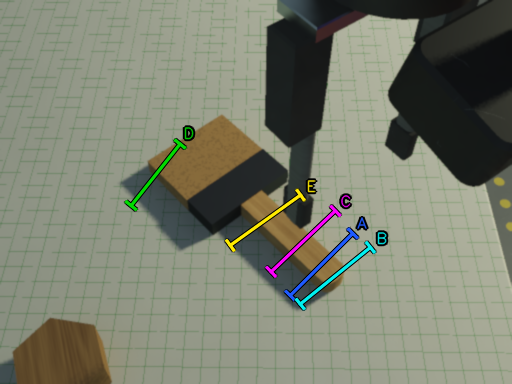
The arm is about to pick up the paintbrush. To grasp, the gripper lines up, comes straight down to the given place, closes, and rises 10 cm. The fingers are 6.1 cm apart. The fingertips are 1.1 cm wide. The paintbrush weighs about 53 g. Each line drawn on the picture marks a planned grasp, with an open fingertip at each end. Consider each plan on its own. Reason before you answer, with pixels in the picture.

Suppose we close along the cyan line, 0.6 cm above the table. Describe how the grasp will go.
Open fingertips: (300, 304) and (370, 247)
Way in: clear.
The fingers overlap it by 0.6 cm from their tips.
Width at the pads: 1.7 cm
Once gripped, the pads press on it head-on.
Weight: about 53 g
Center of mass: (239, 191), 8.8 cm horizontally from the middle of where it's gripped
The pads can hold that.
Answer: It's held firmly, and lifts cleanly.

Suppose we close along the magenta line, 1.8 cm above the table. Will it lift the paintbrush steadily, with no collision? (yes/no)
Open fingertips: (271, 271) and (335, 210)
Way in: clear.
Between the pads: nothing. They close 0.6 cm short of it.
Answer: no

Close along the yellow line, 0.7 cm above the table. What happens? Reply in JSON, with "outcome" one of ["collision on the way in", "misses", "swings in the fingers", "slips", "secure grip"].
Open fingertips: (230, 245) and (300, 195)
Way in: clear.
The fingers overlap it by 0.5 cm from their tips.
Width at the pads: 1.7 cm
Once gripped, the pads press on it head-on.
Weight: about 53 g
Center of mass: (239, 191), 2.9 cm horizontally from the middle of where it's gripped
The pads can hold that.
Answer: {"outcome": "secure grip"}
